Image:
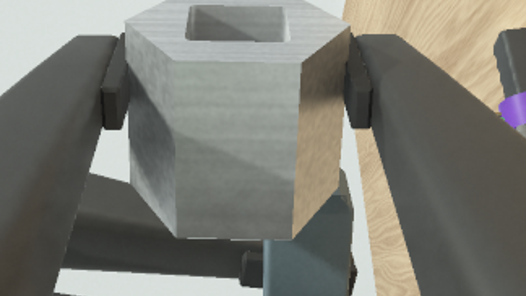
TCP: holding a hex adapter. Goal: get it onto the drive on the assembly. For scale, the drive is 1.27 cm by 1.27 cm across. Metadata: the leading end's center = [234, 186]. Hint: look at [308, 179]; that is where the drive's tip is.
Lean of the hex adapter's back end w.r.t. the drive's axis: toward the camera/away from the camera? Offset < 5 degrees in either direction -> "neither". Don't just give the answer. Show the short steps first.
If it were straight, the hex adapter would be seen about 58° from end-on
It's seen about 58° from end-on
Its back end leans 58 - 58 = 0°
Answer: neither
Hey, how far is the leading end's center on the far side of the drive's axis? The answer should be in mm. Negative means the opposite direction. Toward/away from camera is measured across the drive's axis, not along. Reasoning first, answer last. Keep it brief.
Leading end at [234, 186], drive at [308, 179]
Gap along the axis ≈ 3.9 mm
Pushed straight on, it lands at [234, 210]
Its miss has a component of 33.8 px toward the camera
Scale that way ≈ 3.65 px/mm
Offset = 33.8 / 3.65 = 9.3 mm
Answer: -9.3
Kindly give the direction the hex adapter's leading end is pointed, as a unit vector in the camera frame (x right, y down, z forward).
[-0.02, 0.92, 0.39]
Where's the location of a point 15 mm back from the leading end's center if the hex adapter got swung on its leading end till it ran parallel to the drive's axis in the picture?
[234, 90]
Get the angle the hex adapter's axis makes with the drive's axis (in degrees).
1
